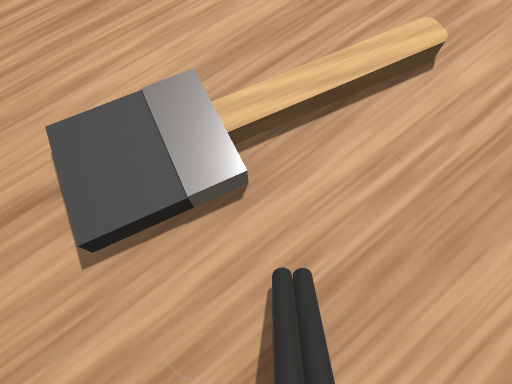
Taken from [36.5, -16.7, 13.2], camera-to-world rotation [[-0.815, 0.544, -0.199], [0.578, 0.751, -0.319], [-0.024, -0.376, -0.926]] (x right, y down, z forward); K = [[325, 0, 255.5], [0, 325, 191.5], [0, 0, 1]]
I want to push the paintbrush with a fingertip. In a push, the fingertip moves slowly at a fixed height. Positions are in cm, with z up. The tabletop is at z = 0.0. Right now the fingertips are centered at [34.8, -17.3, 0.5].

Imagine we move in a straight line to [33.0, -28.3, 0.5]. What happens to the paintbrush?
It slides, and turns clockwise by about 30° (seen from above).

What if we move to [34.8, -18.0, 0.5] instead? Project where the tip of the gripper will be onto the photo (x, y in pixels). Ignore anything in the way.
[279, 266]
